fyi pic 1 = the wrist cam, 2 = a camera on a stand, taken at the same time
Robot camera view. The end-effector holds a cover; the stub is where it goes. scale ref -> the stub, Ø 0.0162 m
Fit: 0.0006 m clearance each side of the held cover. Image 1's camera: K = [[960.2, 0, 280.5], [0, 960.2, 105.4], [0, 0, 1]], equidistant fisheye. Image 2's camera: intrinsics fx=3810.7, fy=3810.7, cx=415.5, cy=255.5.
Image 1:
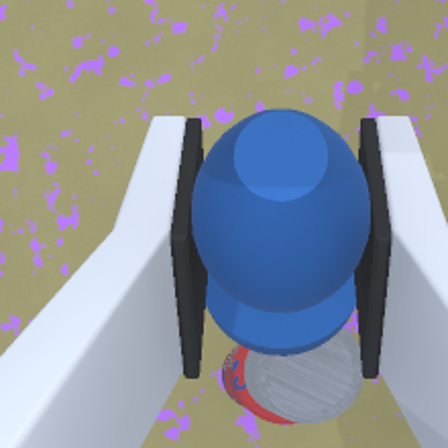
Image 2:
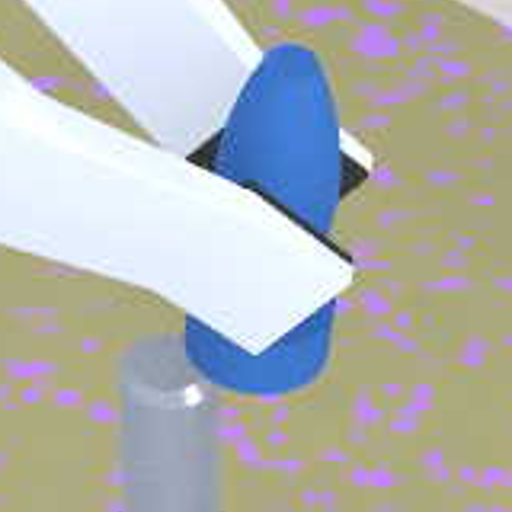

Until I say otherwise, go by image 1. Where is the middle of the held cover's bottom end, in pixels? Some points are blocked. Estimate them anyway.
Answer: [280, 276]
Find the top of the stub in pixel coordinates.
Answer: [311, 369]
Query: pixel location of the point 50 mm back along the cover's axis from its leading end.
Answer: [280, 182]
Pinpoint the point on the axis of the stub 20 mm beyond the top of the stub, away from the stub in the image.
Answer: [328, 367]
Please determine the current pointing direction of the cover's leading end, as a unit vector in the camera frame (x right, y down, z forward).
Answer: [0.00, 0.35, 0.94]
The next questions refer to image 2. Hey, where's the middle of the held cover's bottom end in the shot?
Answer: [256, 345]
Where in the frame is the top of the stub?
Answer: [168, 362]
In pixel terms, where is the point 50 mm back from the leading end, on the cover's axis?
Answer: [286, 104]
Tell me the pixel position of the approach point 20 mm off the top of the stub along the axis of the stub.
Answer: [167, 275]
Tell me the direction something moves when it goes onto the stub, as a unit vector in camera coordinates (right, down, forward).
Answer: [-0.04, 0.69, 0.72]
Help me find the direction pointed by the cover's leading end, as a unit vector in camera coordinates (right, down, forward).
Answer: [-0.12, 0.74, 0.66]
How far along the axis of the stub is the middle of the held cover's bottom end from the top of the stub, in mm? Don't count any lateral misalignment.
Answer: 1 mm
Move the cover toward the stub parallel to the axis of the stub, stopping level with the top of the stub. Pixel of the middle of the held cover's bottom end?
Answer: [256, 351]
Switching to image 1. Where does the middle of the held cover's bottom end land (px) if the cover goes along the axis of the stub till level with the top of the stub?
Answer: [280, 277]
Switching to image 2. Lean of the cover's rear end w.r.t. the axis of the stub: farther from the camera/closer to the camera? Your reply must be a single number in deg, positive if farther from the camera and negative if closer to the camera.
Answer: 3.9
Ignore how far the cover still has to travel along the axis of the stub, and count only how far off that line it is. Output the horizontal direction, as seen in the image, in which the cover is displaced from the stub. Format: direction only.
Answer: right
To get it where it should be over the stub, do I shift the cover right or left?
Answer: left
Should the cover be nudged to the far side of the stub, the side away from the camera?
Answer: No
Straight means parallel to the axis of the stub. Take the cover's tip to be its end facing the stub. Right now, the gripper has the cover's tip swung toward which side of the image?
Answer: Left
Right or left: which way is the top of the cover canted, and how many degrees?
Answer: Right, 4.7 degrees
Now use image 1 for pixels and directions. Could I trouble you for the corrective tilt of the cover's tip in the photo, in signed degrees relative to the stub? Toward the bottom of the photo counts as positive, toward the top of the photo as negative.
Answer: -4.1°
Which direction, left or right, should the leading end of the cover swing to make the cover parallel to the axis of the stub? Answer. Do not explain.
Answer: left
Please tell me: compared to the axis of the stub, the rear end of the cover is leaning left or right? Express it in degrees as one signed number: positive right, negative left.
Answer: -4.5
